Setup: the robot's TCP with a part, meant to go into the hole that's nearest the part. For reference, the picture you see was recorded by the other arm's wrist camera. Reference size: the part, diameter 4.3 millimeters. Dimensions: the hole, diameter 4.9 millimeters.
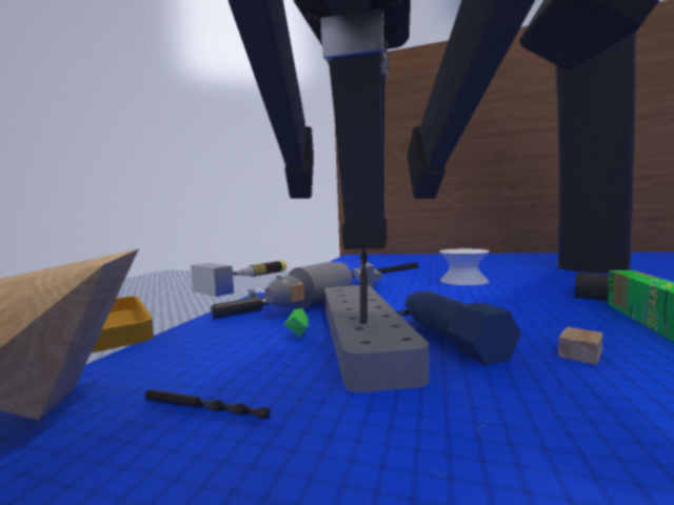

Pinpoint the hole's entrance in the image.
x=358, y=328

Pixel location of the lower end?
x=363, y=323

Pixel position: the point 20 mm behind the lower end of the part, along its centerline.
x=363, y=287

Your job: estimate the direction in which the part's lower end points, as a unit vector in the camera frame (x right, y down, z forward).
[-0.04, 0.92, -0.39]

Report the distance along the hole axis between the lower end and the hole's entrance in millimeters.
2 mm

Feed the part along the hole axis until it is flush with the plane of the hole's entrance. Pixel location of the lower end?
x=363, y=327

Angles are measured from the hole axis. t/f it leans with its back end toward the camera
false

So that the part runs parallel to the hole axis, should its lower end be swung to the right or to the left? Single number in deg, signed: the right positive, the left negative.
2

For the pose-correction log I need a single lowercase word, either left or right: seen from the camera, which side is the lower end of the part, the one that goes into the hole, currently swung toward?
left
